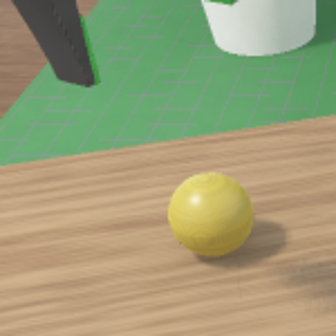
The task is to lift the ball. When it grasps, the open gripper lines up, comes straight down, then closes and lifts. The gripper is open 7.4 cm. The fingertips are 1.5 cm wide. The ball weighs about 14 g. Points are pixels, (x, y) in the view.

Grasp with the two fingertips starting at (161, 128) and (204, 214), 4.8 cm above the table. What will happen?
The fingers miss it, and close on air.
